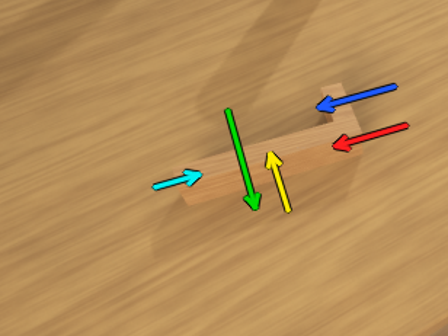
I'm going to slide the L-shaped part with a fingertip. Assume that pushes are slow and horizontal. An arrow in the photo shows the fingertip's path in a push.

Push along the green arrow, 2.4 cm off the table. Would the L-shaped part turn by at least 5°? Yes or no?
Yes
